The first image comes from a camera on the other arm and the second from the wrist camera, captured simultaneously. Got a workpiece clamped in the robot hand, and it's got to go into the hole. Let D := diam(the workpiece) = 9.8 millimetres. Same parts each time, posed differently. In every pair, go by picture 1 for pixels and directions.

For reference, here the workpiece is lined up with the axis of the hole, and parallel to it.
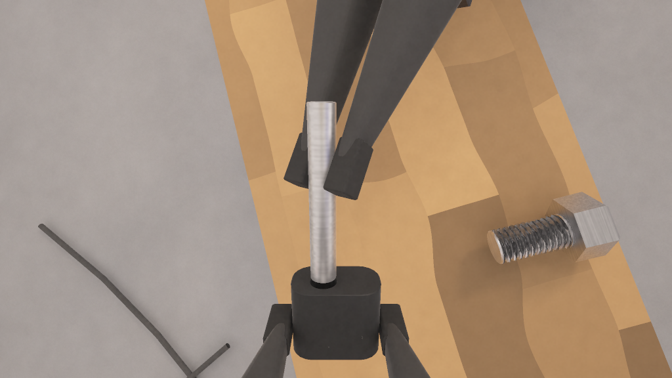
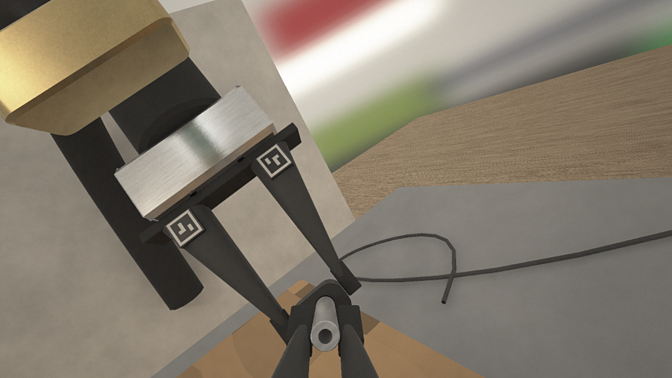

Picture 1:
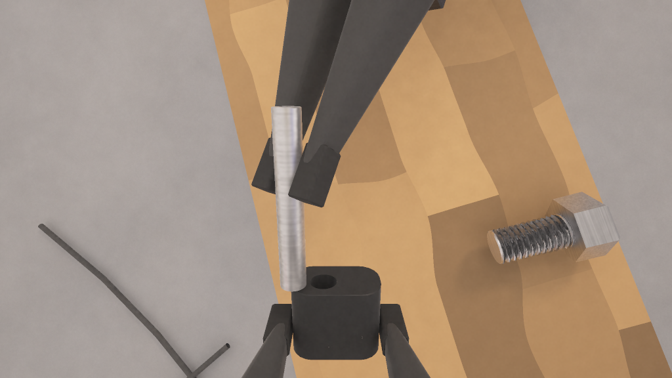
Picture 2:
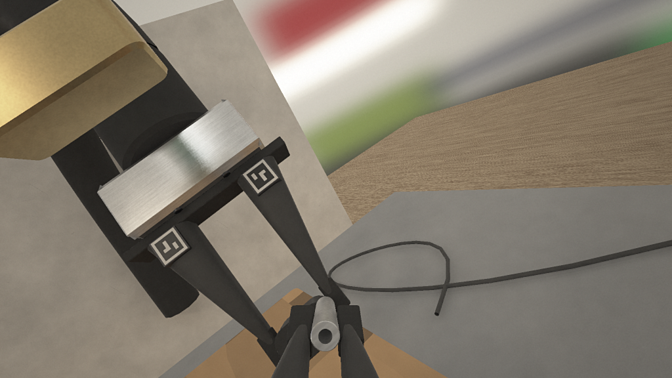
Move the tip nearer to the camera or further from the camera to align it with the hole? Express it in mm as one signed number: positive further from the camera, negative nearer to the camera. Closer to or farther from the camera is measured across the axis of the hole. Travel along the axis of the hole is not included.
2.2
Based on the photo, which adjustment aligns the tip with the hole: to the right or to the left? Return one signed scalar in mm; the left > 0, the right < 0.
-11.4
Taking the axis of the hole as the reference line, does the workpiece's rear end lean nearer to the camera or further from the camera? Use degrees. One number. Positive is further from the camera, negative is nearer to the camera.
0.0
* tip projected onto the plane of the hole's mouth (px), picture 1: [293, 286]
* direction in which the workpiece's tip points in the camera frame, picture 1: [0.00, 0.96, 0.28]
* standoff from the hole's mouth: 0.9 mm

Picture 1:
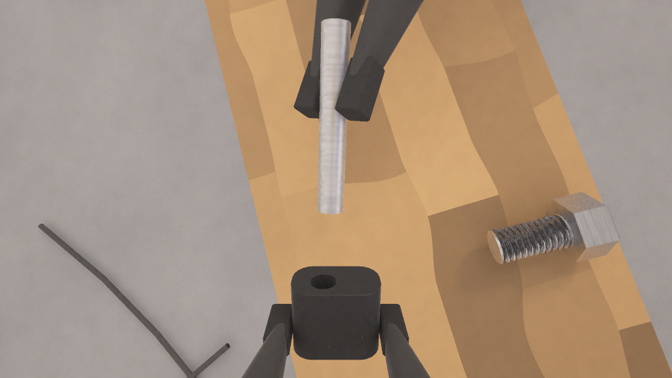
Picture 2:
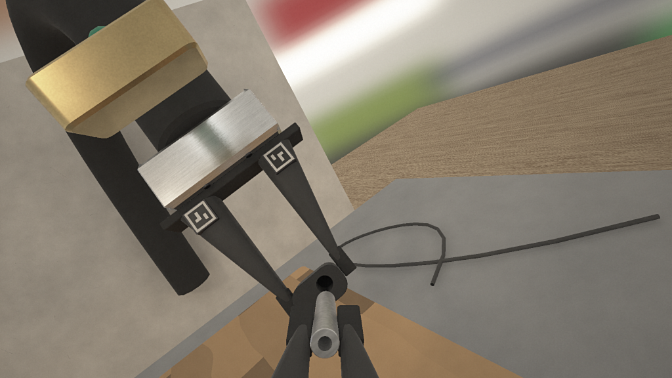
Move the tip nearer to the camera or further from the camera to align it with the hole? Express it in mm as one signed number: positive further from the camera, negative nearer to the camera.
-4.6
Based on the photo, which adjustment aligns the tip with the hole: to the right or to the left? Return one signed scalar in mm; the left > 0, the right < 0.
2.9
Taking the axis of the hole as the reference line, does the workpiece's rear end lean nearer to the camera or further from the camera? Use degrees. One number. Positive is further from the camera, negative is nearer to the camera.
2.0
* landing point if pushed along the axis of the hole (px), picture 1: [330, 275]
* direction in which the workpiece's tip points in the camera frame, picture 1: [-0.03, 0.97, 0.24]
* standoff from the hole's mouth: 27.7 mm

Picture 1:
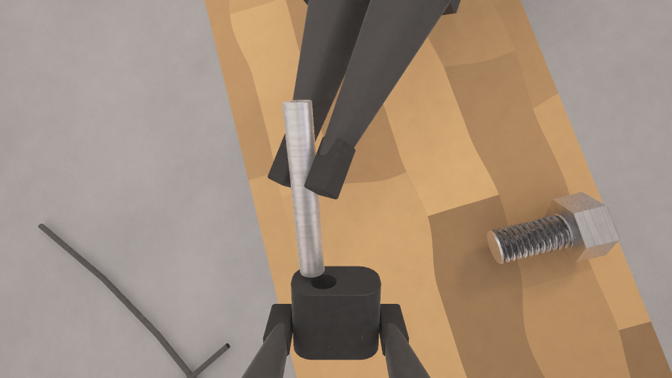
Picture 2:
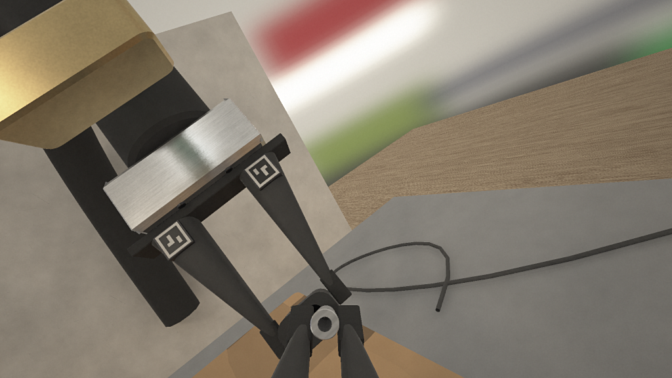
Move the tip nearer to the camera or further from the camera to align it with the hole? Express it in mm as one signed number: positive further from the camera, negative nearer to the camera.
-4.0
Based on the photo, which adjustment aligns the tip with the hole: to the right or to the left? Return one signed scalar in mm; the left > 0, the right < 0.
-4.2
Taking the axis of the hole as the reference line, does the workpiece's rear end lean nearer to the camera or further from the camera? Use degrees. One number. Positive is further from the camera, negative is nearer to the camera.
-4.0
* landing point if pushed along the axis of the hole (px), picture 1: [312, 276]
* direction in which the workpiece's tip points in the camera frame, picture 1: [0.05, 0.94, 0.35]
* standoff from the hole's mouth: 2.8 mm
